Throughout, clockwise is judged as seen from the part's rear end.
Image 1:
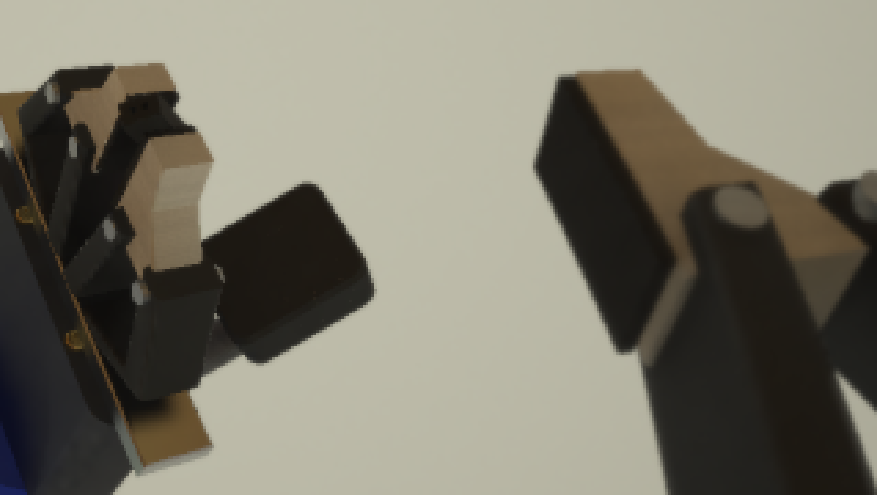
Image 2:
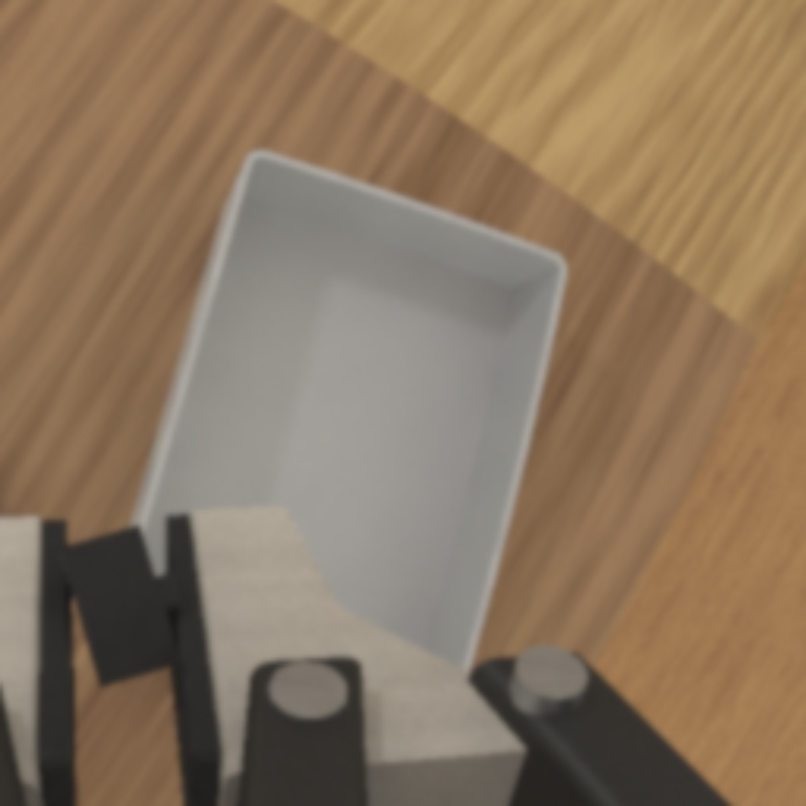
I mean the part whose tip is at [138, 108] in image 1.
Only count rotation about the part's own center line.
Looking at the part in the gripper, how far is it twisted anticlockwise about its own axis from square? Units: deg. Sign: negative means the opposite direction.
14
